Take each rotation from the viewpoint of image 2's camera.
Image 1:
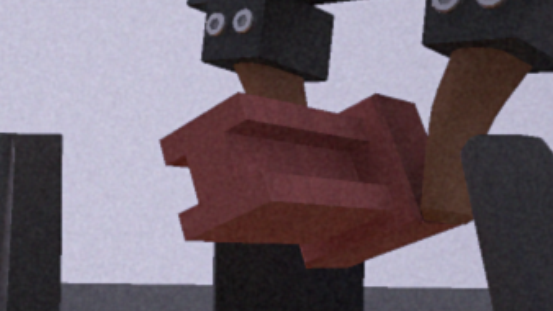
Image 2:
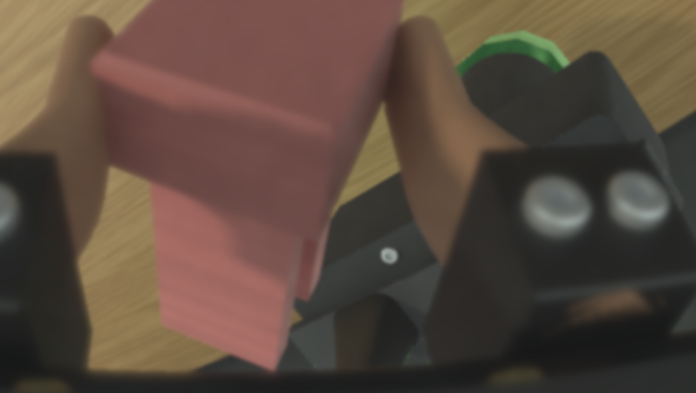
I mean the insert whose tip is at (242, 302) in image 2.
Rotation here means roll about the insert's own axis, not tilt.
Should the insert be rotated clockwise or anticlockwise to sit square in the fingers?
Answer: Anticlockwise
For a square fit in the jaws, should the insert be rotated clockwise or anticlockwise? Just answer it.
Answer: Anticlockwise
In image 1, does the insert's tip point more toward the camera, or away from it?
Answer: Toward
